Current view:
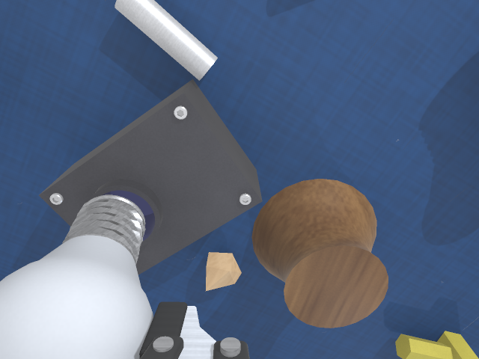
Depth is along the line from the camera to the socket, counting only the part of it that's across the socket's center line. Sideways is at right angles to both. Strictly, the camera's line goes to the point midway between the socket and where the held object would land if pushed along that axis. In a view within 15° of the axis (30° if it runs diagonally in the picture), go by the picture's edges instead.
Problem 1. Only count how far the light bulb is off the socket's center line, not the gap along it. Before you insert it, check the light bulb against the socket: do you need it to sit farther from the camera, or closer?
Farther
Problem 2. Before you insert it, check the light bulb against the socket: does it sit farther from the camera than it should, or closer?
Closer
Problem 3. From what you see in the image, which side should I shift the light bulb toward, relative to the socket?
The right
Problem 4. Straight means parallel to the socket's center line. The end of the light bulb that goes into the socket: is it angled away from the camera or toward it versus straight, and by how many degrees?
Toward the camera, 2°
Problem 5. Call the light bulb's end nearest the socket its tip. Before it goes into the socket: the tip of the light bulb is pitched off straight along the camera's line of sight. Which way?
Toward the lens
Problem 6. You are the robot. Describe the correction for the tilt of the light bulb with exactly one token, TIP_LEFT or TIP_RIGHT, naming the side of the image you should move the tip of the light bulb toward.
TIP_RIGHT
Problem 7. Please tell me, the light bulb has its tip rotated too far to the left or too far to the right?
Too far to the left.
